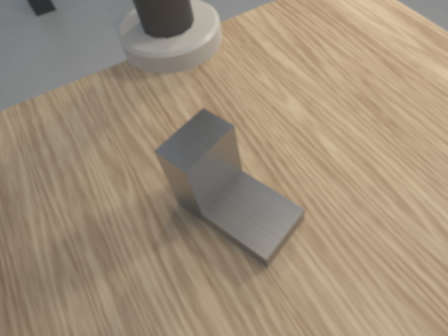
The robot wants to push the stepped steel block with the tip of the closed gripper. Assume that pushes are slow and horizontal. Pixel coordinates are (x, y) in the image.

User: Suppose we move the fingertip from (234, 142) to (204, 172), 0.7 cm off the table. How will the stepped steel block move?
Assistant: It slides, and turns counterclockwise by about 30° (seen from above).
